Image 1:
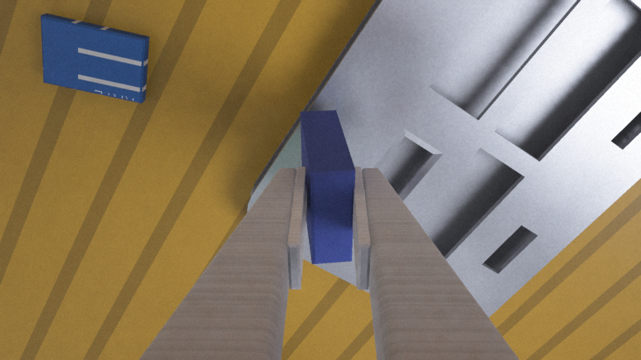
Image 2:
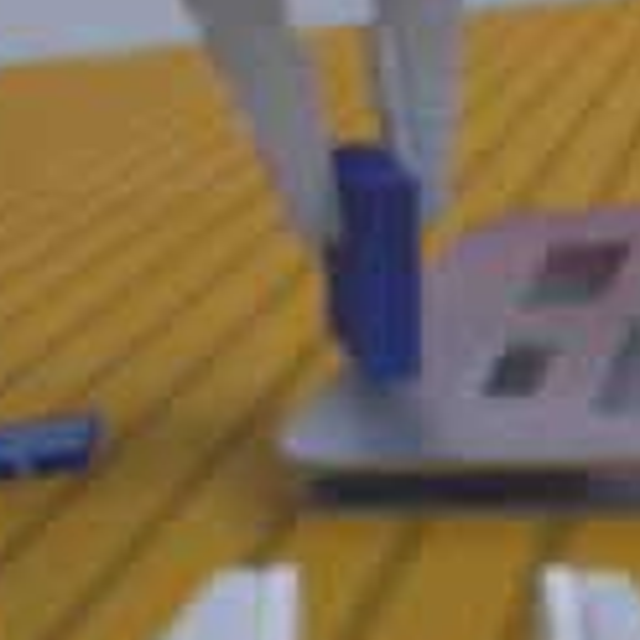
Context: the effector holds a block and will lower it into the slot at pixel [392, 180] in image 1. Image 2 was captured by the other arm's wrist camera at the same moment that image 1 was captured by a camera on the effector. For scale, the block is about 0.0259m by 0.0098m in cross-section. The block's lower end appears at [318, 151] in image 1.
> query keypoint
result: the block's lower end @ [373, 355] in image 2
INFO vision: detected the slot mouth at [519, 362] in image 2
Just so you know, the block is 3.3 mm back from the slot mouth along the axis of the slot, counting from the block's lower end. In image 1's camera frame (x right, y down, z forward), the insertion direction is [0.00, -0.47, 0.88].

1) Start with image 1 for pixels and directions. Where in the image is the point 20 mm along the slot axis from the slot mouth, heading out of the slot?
[402, 215]
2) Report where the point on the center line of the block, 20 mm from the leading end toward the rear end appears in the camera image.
[326, 189]
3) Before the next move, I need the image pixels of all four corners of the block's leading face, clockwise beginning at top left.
[302, 112], [333, 111], [332, 186], [304, 188]
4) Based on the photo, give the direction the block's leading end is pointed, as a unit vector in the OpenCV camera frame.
[-0.10, -0.52, 0.85]
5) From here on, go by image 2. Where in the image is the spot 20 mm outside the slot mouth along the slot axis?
[506, 247]
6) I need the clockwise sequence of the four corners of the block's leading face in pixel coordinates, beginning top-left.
[332, 335], [376, 329], [417, 377], [369, 384]
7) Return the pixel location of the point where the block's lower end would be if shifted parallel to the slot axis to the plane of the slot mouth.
[376, 373]
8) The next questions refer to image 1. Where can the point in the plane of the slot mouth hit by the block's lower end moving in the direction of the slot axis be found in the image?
[318, 146]
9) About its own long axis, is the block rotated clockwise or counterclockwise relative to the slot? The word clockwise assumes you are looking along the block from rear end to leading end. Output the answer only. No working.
Counterclockwise
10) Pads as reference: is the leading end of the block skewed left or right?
Left
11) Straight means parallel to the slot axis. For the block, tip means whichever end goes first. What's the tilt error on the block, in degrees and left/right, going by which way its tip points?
5° left
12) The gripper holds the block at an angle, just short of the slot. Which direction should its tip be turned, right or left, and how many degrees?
Right, 5 degrees
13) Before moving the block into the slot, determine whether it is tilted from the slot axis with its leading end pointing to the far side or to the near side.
Near side
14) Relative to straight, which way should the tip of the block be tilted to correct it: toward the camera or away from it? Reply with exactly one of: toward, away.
away
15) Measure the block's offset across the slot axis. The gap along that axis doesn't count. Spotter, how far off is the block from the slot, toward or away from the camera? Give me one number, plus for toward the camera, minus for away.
+14.7 mm
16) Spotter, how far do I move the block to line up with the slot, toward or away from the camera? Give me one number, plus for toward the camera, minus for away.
-14.7 mm
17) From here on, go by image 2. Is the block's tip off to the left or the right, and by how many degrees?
The left, 7°
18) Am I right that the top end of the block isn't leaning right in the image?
No
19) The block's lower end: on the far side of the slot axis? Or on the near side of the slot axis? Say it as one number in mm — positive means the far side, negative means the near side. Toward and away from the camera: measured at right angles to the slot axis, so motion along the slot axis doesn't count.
4.9
